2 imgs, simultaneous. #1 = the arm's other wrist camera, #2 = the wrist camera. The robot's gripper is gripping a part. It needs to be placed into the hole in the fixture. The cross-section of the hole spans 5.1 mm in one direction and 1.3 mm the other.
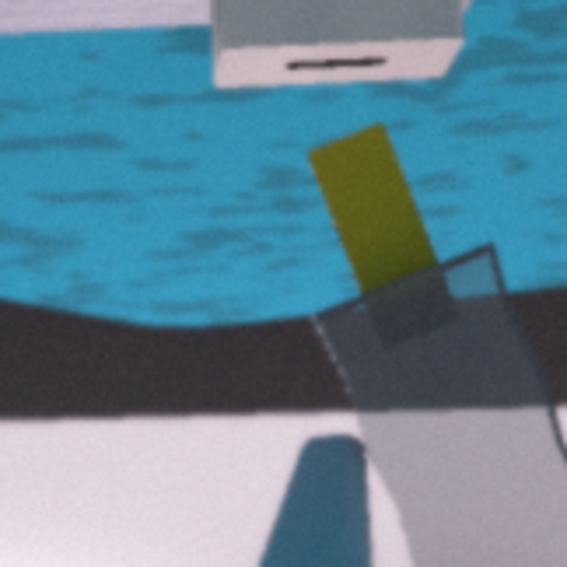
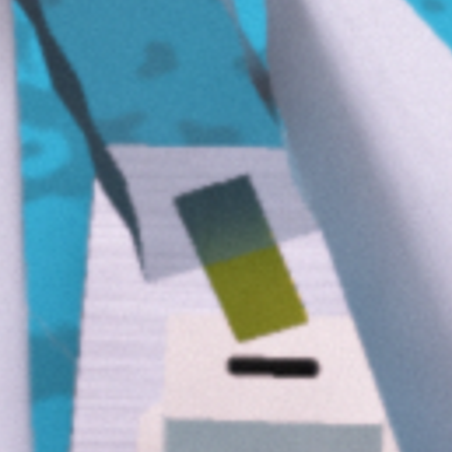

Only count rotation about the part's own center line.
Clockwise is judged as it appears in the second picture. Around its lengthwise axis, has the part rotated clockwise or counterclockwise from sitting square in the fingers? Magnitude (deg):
0°
